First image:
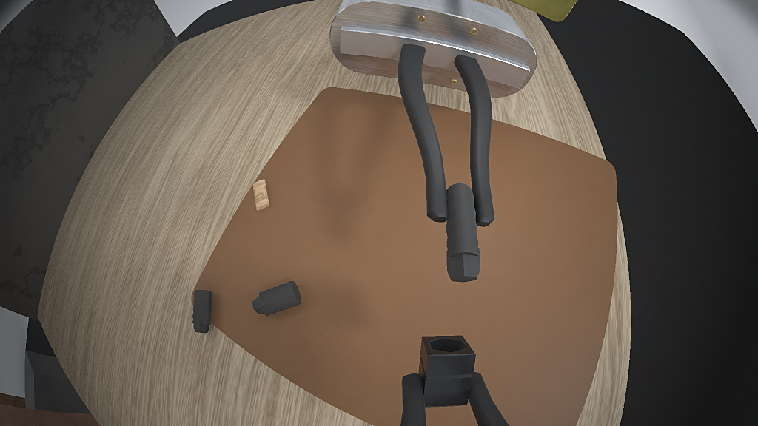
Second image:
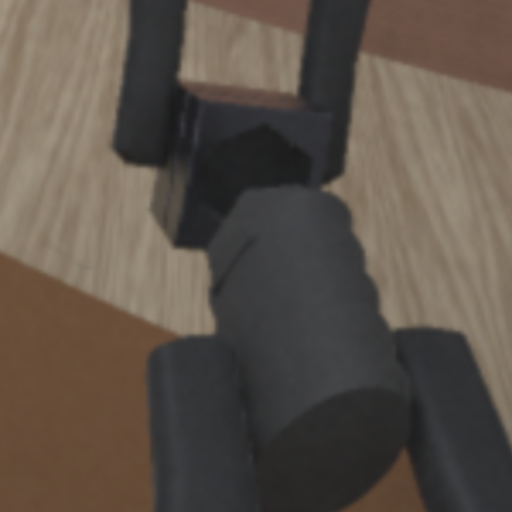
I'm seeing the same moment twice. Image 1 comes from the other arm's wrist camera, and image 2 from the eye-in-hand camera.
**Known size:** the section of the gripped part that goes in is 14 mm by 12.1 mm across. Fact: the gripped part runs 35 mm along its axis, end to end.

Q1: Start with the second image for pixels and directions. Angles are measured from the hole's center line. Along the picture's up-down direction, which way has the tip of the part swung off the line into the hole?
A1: Upward
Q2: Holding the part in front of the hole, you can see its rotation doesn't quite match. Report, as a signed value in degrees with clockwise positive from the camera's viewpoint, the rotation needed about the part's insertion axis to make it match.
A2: -15.6 degrees
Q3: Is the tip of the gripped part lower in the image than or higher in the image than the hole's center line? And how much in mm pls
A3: 0.8 mm higher
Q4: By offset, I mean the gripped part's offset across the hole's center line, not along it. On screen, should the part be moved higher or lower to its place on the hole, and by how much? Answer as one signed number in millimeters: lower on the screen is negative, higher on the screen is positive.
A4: -0.8 mm
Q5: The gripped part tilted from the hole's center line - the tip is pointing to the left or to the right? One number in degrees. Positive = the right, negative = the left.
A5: +4.2
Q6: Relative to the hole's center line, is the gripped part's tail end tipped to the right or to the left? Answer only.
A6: Left
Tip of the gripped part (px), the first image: (464,279)
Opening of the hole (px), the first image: (447,344)
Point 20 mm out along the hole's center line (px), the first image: (451,294)
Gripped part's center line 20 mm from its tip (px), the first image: (461,228)
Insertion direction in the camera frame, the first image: [-0.04, 1.00, -0.07]
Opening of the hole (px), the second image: (255,182)
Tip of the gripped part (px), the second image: (270,224)
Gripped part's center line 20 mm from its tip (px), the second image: (300,345)
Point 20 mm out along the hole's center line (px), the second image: (296,217)
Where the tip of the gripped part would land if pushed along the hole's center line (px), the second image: (223,178)
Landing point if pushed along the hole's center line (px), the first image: (457,344)
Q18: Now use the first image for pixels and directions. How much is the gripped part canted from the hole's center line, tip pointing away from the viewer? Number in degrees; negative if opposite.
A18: -21.4
